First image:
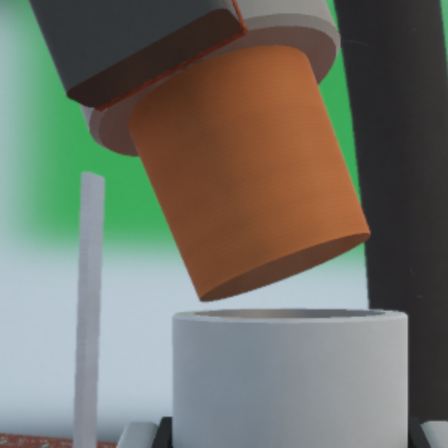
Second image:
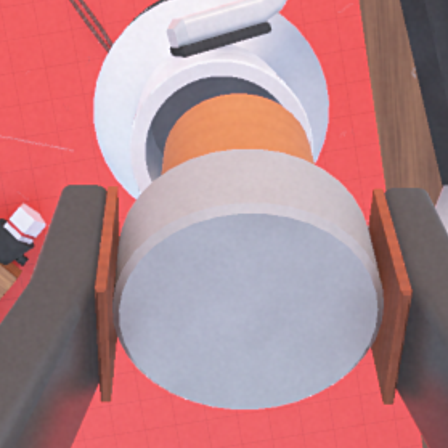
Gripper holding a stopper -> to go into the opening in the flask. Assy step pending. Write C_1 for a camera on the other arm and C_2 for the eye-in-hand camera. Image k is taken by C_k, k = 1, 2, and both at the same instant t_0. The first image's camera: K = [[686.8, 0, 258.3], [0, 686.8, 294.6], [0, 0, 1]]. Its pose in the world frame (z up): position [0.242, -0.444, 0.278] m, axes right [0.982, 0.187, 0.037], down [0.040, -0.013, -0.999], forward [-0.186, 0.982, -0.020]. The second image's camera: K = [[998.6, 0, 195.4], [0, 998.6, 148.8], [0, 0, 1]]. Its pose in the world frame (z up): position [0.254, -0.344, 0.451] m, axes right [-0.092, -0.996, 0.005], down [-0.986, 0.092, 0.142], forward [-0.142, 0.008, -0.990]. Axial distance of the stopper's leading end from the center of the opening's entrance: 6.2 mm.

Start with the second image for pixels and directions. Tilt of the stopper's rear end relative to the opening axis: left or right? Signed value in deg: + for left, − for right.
1
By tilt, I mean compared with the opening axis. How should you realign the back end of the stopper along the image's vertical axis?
Tilt it up
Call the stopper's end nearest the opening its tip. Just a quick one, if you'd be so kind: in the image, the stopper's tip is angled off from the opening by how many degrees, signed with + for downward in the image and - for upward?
-22°
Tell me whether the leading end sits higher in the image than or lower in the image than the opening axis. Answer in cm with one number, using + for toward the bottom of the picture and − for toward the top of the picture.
0.00
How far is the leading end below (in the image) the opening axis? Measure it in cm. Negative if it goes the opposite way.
0.00
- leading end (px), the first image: [284, 269]
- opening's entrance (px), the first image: [288, 312]
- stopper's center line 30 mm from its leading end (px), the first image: [210, 75]
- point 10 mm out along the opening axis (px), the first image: [288, 242]
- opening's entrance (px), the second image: [221, 151]
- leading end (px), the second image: [237, 158]
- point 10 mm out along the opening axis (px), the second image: [224, 162]
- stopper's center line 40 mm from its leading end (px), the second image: [247, 312]
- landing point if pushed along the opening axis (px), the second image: [235, 151]
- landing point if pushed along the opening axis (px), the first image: [285, 313]
